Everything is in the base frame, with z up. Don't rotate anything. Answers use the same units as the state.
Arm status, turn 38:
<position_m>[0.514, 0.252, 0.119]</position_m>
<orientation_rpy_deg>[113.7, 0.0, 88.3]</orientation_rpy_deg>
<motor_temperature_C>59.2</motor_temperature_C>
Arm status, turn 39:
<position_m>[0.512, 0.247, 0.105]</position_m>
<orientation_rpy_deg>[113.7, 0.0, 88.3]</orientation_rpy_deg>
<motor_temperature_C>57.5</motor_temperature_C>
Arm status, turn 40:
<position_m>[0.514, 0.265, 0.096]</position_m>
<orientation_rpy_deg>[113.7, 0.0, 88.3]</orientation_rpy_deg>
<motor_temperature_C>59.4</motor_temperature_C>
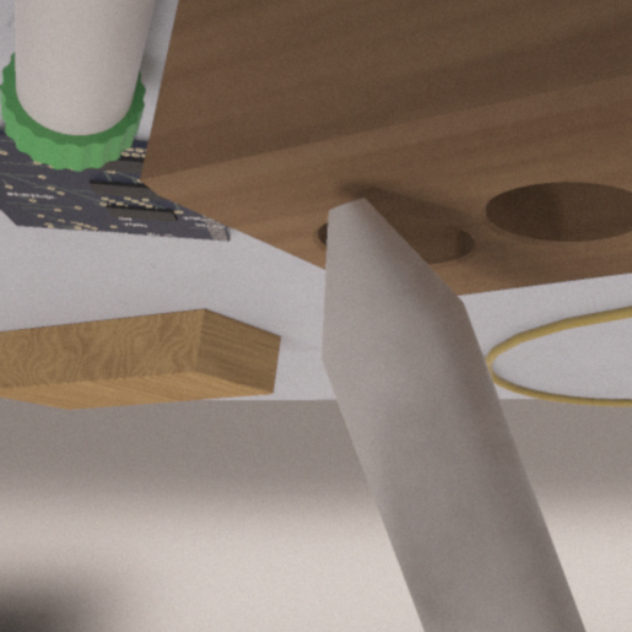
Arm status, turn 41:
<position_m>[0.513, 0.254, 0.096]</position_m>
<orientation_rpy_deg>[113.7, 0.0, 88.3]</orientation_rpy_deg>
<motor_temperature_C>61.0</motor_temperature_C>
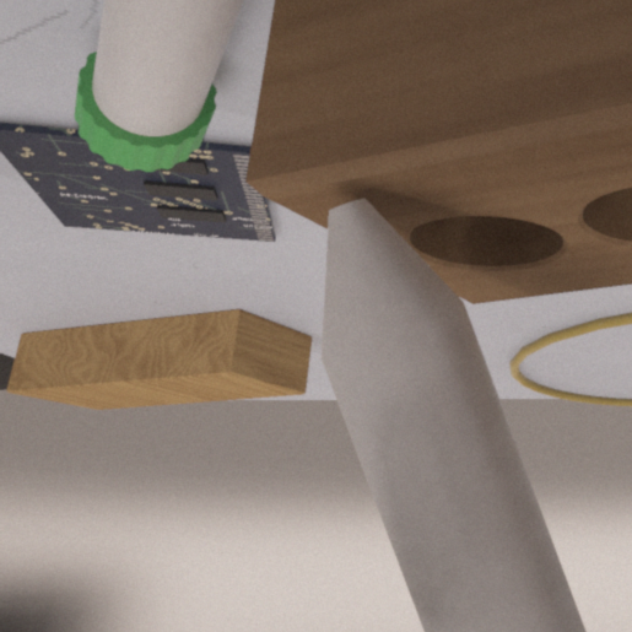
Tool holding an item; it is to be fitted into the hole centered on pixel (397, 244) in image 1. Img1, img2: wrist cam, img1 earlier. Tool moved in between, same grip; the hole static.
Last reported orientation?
[113.7, 0.0, 88.3]
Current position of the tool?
[0.513, 0.254, 0.096]
